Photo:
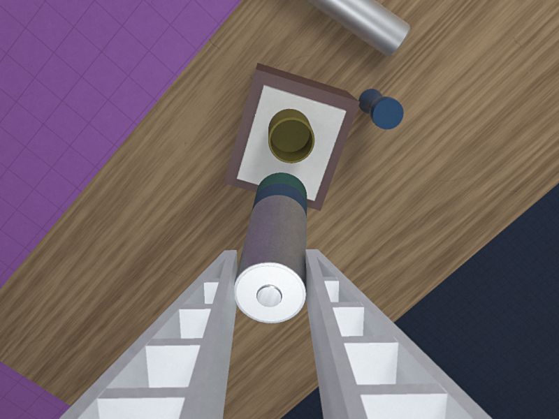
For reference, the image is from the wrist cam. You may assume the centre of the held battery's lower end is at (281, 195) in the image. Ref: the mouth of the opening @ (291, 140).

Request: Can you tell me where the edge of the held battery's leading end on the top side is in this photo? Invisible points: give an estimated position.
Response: (281, 172)
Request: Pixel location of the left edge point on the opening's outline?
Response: (270, 140)
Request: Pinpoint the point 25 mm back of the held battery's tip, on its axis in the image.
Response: (278, 223)
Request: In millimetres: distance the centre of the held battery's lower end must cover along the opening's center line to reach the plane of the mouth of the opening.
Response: Hard to tell from nearly end-on: roughly 66 to 95 mm. A side view would settle it.
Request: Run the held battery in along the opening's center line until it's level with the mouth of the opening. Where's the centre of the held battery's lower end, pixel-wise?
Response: (278, 150)
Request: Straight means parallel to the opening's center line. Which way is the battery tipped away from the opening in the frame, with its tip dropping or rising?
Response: rising
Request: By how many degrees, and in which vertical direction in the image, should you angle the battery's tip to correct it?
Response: 5° down
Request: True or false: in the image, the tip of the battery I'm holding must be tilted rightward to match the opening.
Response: False
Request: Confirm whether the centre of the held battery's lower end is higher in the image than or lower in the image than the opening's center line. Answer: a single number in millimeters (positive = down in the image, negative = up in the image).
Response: 5
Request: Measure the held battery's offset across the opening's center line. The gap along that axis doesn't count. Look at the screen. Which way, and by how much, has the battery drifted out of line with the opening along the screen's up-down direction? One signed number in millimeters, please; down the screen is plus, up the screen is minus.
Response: +5 mm
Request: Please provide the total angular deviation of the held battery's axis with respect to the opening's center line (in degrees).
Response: 6
